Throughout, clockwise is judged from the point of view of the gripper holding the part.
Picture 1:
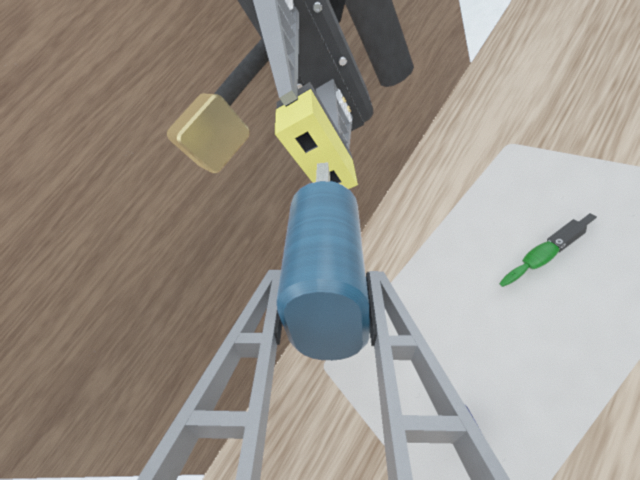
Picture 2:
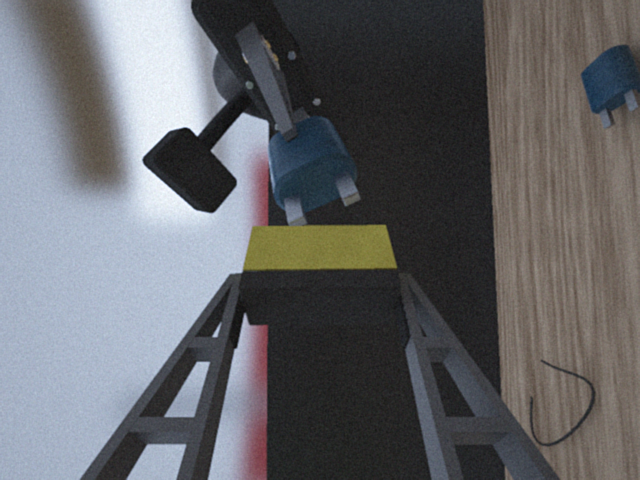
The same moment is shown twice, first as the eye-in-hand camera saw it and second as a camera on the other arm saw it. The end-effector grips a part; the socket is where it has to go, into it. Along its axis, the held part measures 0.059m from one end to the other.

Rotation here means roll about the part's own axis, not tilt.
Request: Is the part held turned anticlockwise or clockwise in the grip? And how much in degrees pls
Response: anticlockwise, 7 deg
